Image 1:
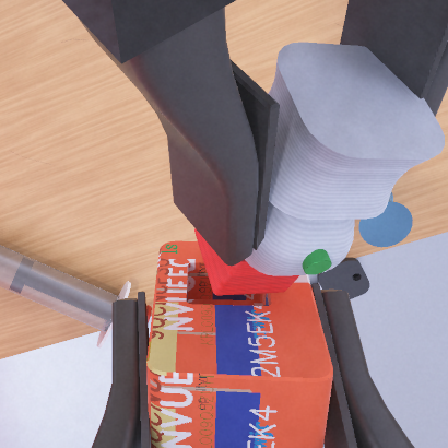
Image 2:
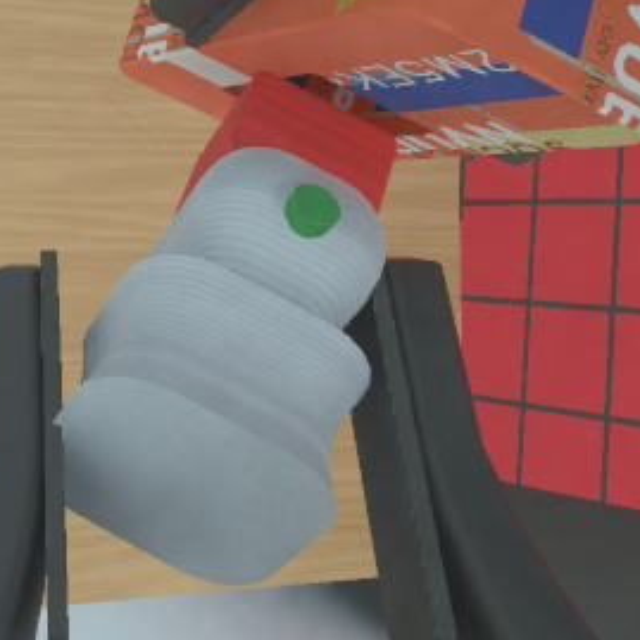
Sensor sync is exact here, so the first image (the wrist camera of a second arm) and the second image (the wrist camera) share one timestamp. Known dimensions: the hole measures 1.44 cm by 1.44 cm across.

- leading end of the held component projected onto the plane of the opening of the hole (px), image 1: (237,282)
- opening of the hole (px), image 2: (323,109)
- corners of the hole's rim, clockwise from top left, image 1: (187,262), (265,263), (271,306), (186,303)
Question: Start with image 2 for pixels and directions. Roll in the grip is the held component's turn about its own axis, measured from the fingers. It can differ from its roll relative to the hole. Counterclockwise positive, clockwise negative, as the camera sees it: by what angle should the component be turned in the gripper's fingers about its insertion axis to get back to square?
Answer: 22.0°
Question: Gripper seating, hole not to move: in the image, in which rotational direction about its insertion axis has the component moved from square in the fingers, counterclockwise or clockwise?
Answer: Clockwise
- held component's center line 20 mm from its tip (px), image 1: (290,191)
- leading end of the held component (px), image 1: (238,261)
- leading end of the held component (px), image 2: (295,147)
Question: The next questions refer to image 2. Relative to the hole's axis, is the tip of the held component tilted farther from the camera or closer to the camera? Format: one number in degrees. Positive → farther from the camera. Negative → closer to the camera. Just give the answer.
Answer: 31.7
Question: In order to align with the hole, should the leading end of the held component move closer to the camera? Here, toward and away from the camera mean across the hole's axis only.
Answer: no
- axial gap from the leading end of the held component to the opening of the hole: 4.5 mm
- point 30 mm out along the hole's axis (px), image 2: (235,417)
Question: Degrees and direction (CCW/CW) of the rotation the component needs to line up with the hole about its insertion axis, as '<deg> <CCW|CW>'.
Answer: 20.6 CW
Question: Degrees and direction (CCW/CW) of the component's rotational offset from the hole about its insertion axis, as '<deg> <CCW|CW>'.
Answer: 20.6 CCW
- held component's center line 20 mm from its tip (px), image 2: (241,300)
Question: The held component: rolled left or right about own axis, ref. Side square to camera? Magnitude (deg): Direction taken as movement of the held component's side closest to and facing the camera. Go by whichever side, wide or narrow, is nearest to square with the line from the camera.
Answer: 12.7° right
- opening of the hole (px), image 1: (227,283)
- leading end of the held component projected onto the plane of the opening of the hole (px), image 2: (308,103)
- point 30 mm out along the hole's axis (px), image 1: (233,122)
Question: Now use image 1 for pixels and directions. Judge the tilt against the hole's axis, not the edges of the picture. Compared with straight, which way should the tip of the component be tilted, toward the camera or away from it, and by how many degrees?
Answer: Toward the camera, 24.4°
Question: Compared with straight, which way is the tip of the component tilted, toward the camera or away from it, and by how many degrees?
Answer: Away from the camera, 24.4°
